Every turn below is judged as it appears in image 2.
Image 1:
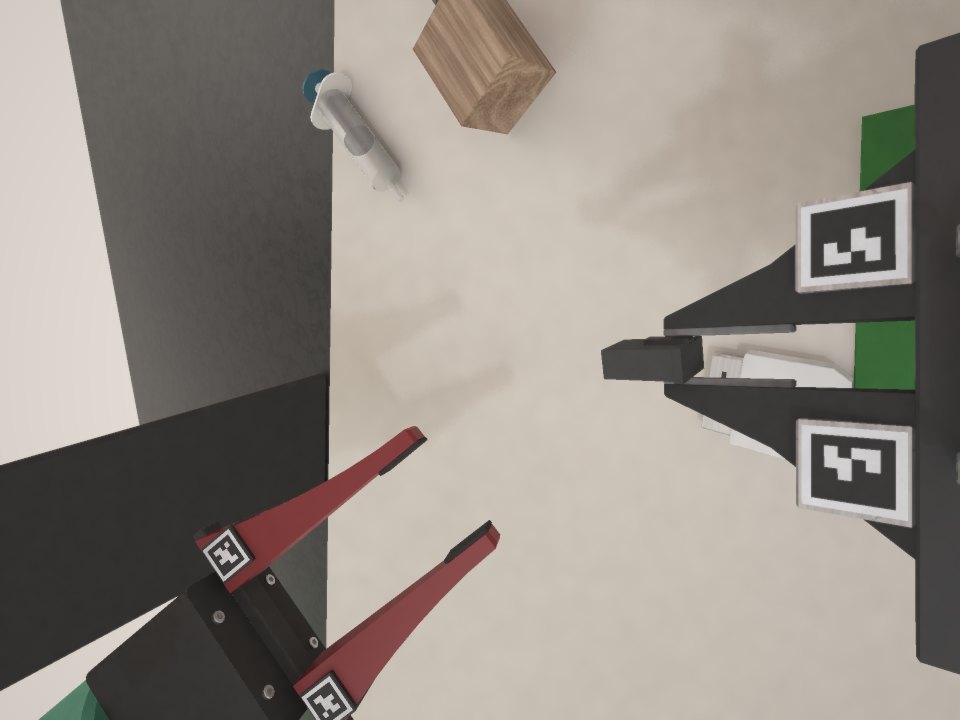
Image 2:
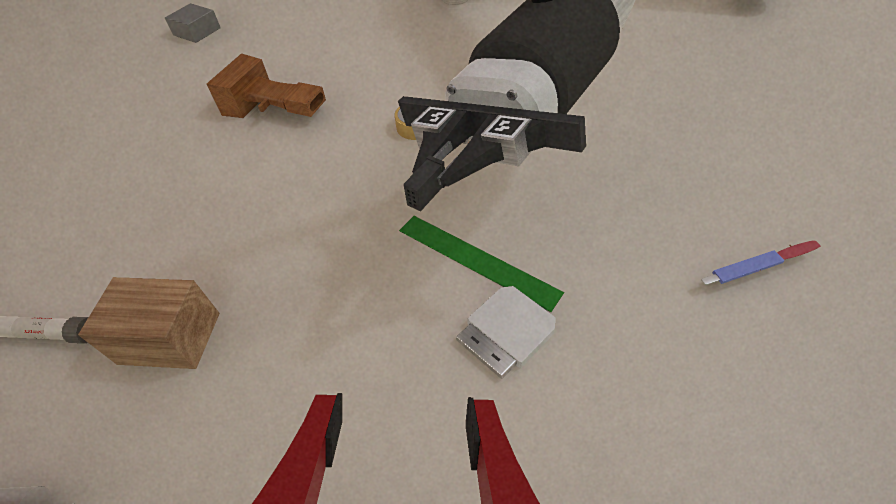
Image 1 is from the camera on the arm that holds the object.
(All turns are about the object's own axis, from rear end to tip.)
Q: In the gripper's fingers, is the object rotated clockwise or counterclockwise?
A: Clockwise
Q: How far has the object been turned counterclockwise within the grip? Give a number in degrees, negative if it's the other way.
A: -13
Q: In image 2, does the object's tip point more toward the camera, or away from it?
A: Toward
